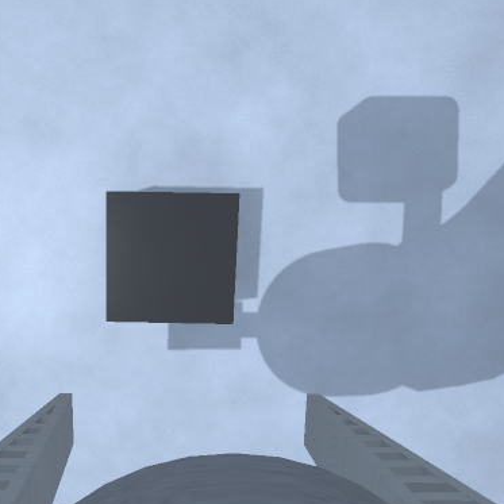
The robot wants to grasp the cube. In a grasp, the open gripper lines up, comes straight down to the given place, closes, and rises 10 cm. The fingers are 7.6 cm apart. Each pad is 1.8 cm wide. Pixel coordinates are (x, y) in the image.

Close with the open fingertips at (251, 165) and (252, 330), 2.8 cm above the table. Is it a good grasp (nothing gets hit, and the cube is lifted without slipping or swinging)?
No.
